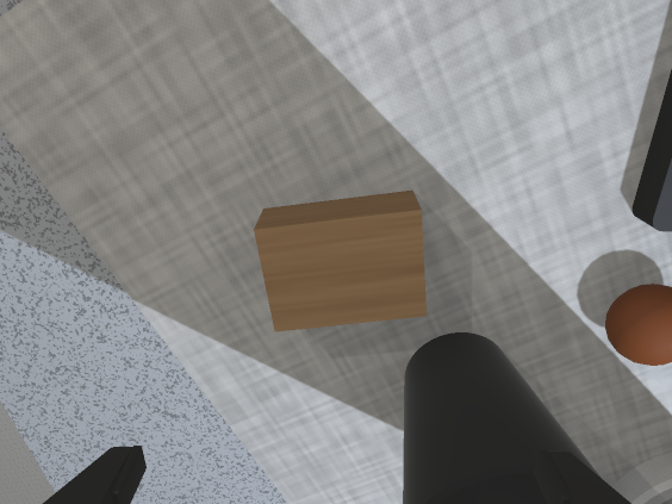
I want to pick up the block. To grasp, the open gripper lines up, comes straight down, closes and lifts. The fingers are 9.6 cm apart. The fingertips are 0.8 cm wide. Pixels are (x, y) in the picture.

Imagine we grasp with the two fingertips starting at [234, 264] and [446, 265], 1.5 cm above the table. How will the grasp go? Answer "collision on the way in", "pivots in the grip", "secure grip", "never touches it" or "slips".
secure grip
